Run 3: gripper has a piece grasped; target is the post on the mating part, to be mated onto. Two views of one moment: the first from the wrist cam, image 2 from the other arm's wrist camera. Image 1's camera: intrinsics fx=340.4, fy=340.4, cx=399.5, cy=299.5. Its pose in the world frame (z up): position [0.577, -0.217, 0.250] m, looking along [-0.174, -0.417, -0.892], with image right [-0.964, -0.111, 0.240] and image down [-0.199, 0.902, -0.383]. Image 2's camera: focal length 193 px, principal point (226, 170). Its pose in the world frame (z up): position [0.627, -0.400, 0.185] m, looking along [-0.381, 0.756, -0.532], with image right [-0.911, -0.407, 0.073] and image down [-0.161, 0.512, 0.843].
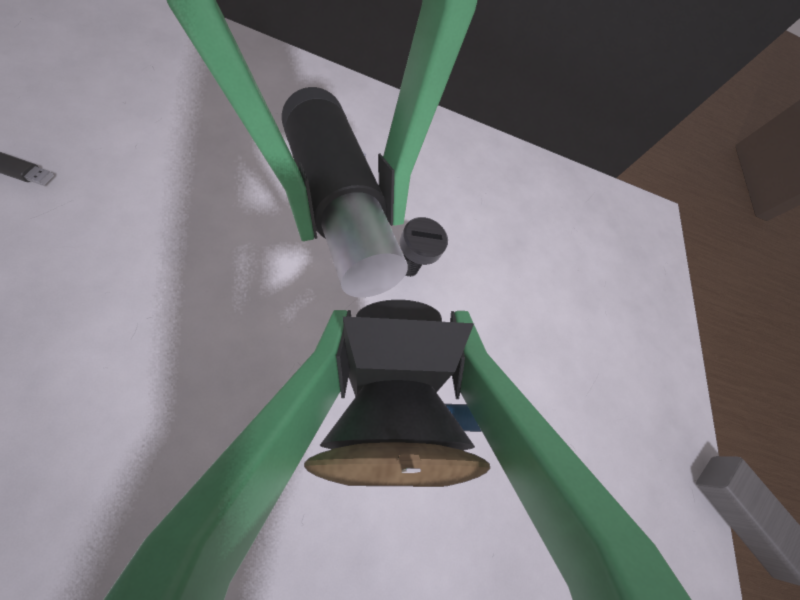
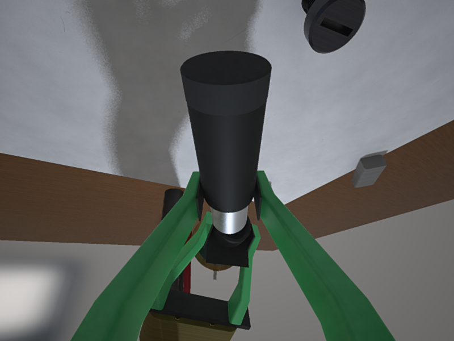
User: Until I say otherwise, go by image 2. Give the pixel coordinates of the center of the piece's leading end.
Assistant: (234, 222)

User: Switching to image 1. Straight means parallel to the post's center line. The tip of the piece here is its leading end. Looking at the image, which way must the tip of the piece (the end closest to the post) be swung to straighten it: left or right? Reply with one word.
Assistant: left

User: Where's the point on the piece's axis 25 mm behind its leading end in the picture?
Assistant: (398, 389)

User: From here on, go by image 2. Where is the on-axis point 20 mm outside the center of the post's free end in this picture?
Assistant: (229, 229)

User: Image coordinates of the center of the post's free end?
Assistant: (229, 217)

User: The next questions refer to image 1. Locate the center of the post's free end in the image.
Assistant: (375, 277)

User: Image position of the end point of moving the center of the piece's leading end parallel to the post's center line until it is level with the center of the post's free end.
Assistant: (383, 282)

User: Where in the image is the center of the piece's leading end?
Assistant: (398, 319)

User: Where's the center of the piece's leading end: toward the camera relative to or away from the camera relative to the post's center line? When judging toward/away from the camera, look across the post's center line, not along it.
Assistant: Away

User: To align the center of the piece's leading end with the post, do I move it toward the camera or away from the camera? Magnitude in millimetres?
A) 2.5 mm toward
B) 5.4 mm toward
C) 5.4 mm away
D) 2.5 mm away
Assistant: B

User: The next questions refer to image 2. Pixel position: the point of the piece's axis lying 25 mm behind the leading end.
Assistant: (224, 233)

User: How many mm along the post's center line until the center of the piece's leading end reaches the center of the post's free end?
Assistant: 16.9 mm

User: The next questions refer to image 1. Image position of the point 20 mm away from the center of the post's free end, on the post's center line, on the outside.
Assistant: (393, 323)

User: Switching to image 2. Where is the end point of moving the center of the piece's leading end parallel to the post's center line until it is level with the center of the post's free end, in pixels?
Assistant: (234, 211)

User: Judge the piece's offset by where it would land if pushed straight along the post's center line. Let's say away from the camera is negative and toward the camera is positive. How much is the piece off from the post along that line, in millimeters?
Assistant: -4.6 mm

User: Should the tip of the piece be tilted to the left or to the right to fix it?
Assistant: The tip should be tilted to the left.
